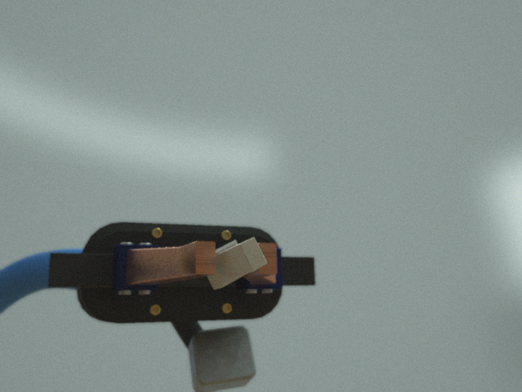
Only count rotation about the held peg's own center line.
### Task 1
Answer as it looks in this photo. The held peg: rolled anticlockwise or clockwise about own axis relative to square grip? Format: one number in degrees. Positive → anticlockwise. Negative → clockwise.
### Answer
27.4
